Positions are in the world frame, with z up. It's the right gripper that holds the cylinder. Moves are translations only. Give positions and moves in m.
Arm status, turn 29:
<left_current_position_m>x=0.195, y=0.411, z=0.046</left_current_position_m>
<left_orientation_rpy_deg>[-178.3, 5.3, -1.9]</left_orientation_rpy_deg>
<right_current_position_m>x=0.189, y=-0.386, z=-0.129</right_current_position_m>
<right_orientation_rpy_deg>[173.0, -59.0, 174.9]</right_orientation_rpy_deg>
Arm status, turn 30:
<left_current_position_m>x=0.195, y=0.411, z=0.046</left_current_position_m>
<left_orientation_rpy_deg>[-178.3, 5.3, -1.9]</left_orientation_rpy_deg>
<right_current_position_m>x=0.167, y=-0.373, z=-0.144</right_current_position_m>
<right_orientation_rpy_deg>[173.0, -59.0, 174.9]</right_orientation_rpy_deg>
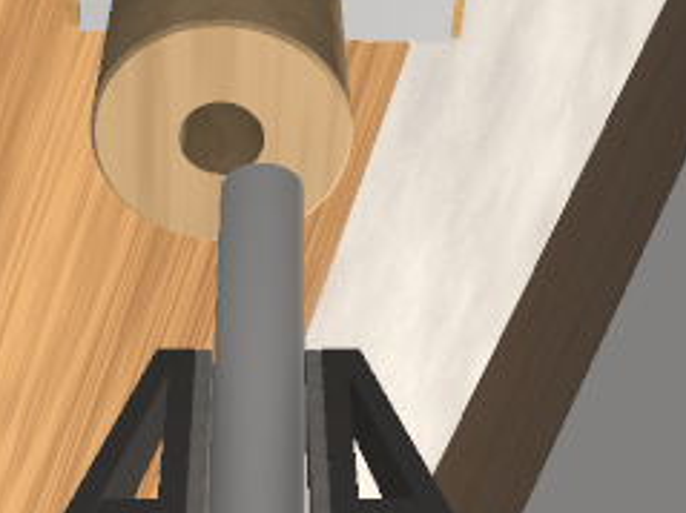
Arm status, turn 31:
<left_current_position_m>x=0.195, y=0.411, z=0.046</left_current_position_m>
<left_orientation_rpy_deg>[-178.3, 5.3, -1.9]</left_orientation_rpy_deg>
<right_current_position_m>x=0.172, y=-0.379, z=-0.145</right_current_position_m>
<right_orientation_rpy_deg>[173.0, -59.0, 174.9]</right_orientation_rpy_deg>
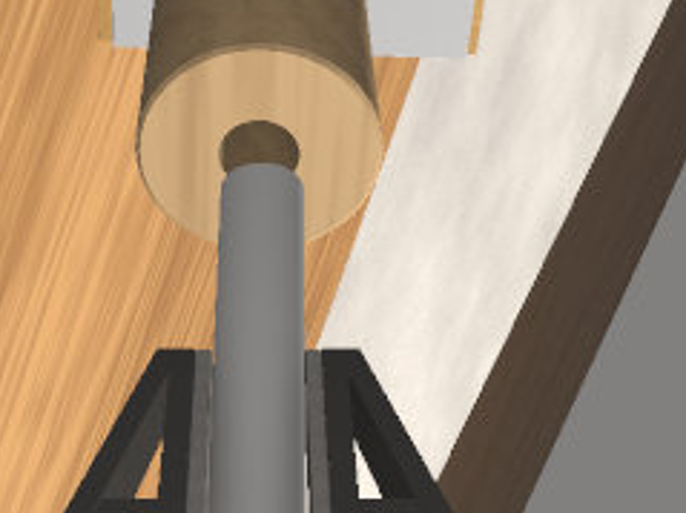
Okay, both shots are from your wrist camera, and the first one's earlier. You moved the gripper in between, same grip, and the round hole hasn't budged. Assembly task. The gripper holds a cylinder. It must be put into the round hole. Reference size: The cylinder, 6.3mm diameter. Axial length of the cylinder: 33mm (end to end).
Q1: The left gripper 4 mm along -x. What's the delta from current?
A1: x=-0.004, y=0.000, z=0.000
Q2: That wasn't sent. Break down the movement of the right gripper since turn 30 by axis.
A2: x=0.005, y=-0.006, z=-0.001
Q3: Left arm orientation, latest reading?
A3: [-178.3, 5.3, -1.9]
